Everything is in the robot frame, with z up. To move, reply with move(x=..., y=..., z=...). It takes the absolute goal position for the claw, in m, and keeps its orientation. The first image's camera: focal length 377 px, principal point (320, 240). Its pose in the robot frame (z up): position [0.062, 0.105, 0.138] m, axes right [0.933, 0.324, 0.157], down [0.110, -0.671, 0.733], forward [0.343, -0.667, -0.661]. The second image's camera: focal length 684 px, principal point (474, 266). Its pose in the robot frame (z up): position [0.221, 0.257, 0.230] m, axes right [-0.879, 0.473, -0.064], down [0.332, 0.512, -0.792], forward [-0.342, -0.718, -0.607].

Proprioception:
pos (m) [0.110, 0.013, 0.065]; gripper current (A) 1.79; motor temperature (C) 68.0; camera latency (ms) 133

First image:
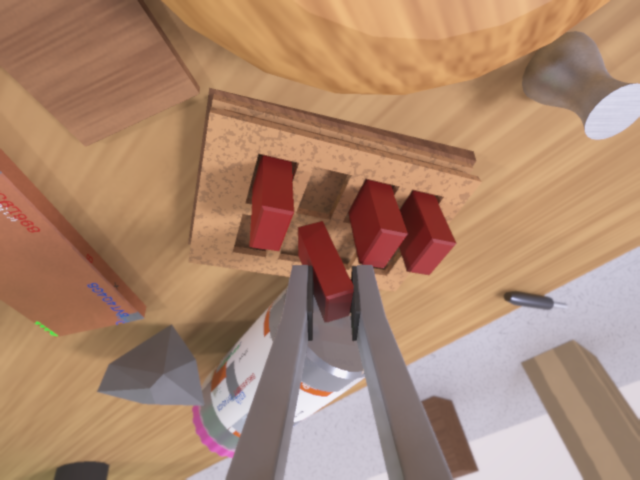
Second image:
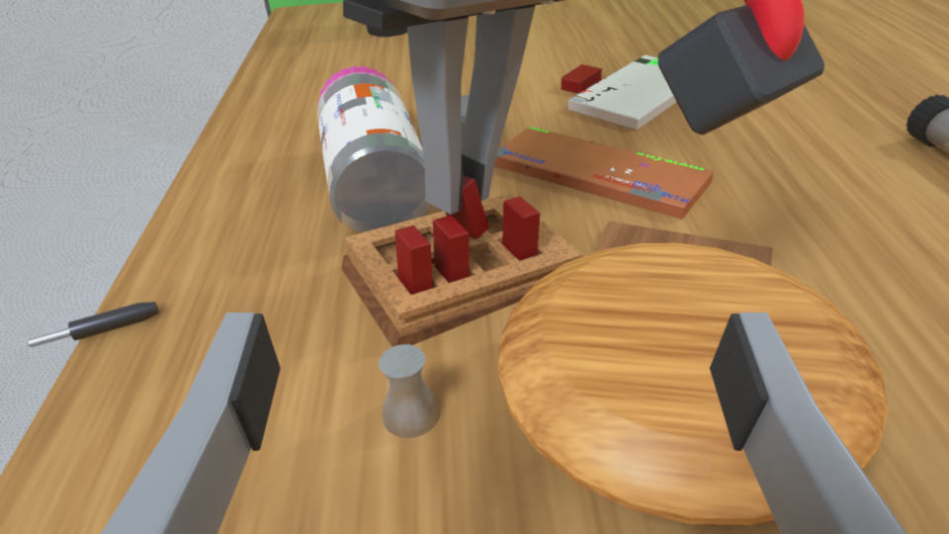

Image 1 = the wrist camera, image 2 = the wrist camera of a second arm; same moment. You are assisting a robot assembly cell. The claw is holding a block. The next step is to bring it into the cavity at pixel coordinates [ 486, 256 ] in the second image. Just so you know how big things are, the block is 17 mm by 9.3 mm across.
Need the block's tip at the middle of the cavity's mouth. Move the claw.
move(x=0.110, y=0.029, z=0.059)
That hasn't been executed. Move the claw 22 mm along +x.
move(x=0.132, y=0.013, z=0.065)
